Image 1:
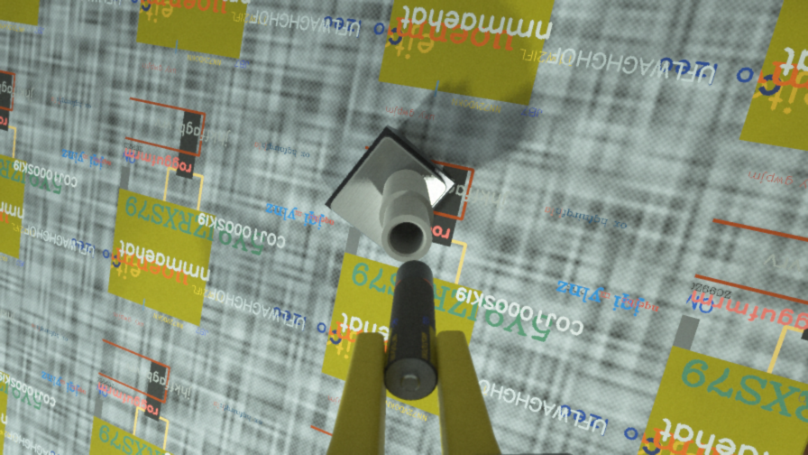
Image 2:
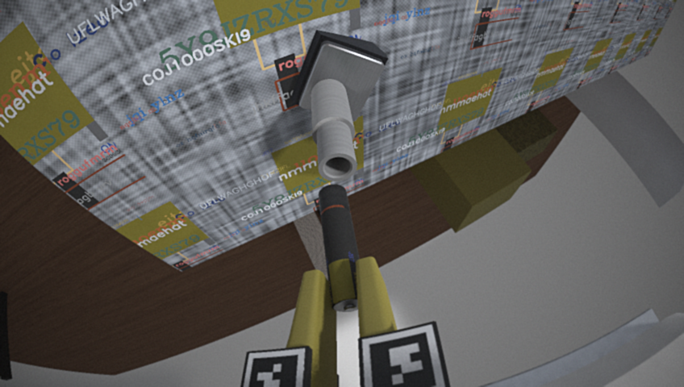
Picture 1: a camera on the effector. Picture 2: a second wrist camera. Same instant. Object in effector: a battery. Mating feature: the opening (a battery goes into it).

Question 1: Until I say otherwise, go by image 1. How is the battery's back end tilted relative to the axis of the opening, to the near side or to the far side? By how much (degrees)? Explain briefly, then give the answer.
If it were straight, the battery would be seen about 26° from end-on
It's seen about 26° from end-on
Its back end leans 26 - 26 = 0°
Final answer: 0°
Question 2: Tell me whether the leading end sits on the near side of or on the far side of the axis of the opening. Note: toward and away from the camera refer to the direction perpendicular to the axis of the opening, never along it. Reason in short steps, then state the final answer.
Image 1: leading end at [414, 276], opening at [406, 239]
Image 2: leading end at [332, 193], opening at [337, 167]
Let g be the gap along the axis, d the offset away from image 1's camera, and s the offset to the right in image 1
s ≈ 1.9 mm
In image 1 it looks 10.7 mm out along the axis: 0.35 g + 0.94 d - 0.02 s = 10.7
In image 2 it looks 9.0 mm out along the axis: 0.7 g - 0.69 d + 0.19 s = 9.0
Solving: g = 17.3 mm, d = 5.0 mm
Final answer: far side
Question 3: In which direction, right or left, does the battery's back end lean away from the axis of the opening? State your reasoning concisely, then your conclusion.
Leading end at [414, 276]
30 mm back along its center line: [412, 336]
If it were straight, that would be at [417, 336]
The difference has a component of 5.7 px left
At about 4.59 px/mm, that's 5.7 / 4.59 = 1.2 mm
Its back end leans asin(1.2 / 30) = 2° that way, so its leading end points right
Final answer: left
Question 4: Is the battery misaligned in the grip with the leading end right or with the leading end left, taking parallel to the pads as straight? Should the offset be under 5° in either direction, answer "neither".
neither
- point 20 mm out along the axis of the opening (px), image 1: [407, 264]
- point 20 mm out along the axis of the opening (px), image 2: [342, 204]
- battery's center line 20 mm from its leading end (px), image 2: [339, 238]
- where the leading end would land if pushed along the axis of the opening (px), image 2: [329, 161]
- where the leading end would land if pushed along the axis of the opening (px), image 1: [413, 253]
